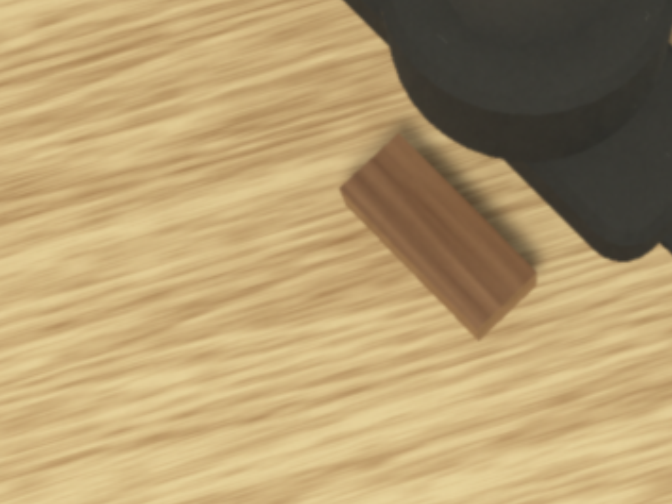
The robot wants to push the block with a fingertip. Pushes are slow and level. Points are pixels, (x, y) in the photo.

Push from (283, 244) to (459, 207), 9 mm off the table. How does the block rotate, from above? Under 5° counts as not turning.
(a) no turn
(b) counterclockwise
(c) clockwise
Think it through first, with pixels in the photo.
In the photo, it goes mostly right.
The center of mass is at (439, 237).
The push's line passes above the center of mass.
Pushing right, above the center of mass, turns it clockwise.
Answer: c
